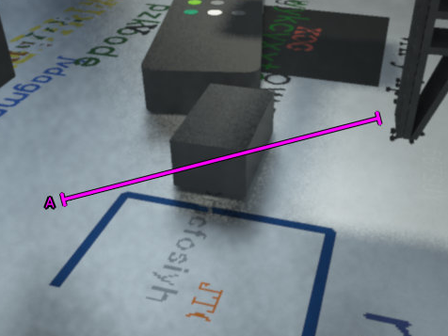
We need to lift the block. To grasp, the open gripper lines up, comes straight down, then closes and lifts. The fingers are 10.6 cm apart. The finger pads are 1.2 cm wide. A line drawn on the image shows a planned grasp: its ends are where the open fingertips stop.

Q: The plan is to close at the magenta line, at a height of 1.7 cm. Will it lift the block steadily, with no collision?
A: No.
